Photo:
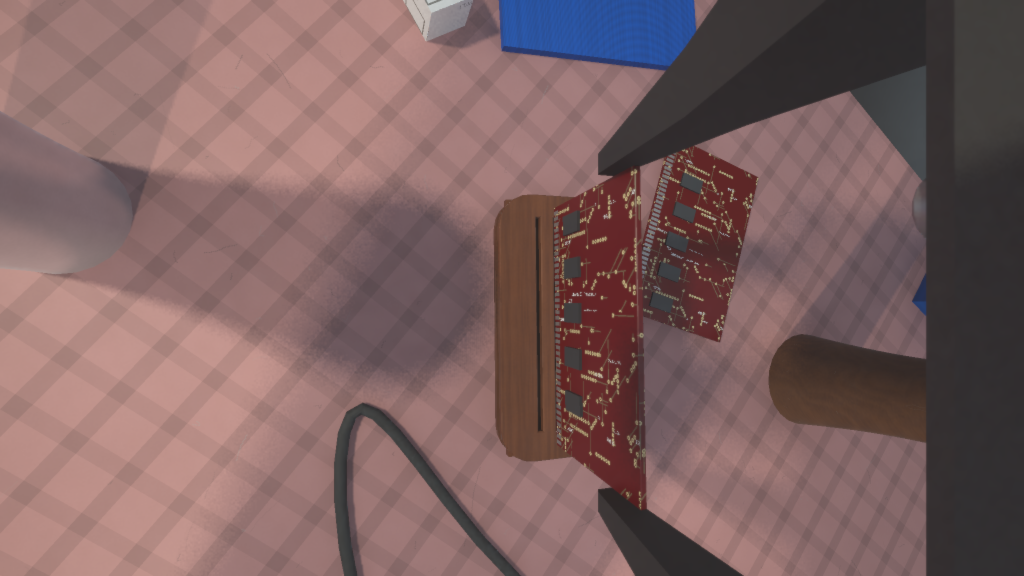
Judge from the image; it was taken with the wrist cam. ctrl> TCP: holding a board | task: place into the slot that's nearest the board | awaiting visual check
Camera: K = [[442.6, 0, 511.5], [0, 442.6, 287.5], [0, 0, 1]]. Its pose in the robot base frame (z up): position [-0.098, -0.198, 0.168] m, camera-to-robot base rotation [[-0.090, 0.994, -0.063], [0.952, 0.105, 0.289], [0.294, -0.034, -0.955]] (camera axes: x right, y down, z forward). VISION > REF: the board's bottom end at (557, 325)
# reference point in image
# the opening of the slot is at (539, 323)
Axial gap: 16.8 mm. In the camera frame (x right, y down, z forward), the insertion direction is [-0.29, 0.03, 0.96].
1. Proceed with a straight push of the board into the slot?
Yes. It's lined up and straight, so guide it straight in.
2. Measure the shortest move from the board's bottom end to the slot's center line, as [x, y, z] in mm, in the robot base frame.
[0.0, -0.1, 0.0]
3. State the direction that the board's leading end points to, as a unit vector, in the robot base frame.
[0.00, 0.00, -1.00]
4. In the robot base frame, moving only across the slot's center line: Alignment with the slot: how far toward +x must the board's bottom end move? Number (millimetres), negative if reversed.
0
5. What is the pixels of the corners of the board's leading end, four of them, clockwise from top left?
(553, 213), (557, 214), (560, 438), (556, 439)
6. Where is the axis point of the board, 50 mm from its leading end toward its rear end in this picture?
(639, 335)
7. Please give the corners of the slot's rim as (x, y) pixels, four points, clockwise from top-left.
(536, 220), (540, 221), (543, 427), (538, 427)
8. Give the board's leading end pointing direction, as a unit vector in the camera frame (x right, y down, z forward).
[-0.29, 0.03, 0.96]
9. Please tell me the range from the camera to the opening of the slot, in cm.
17.0 cm
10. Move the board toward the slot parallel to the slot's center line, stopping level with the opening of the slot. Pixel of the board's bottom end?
(540, 323)
